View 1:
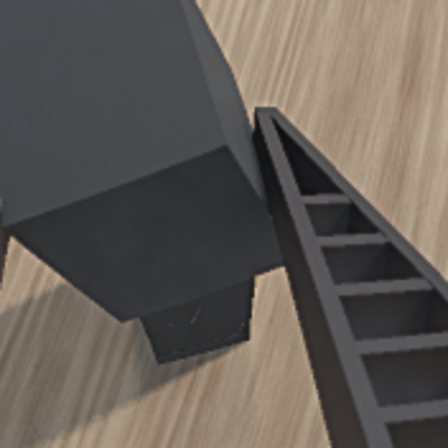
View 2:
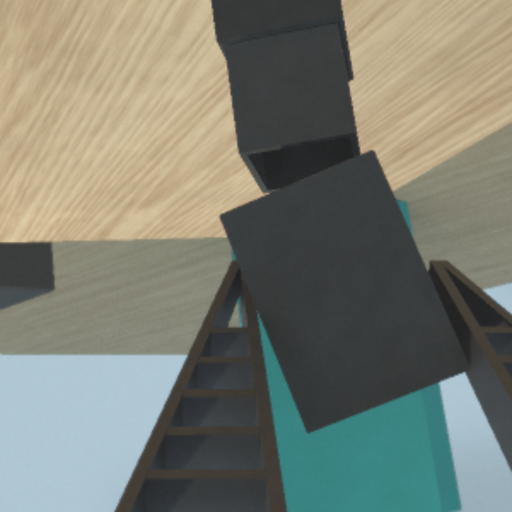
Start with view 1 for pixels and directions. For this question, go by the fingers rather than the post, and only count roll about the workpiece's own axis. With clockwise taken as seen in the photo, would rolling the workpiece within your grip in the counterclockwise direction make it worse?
Yes
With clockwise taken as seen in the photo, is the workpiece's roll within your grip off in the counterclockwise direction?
Yes
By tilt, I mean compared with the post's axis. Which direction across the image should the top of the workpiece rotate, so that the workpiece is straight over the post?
Right
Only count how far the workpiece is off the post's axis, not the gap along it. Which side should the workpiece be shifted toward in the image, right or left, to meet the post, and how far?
Left, 1.5 mm
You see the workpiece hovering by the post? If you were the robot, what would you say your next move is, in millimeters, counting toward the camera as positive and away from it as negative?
-7.7 mm
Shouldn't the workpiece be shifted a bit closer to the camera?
No
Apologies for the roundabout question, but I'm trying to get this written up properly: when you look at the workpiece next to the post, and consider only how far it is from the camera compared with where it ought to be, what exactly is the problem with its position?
It's too close to the camera
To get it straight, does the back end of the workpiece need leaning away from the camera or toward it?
Toward the camera
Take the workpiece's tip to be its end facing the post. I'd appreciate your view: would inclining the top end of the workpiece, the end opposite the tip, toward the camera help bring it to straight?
Yes
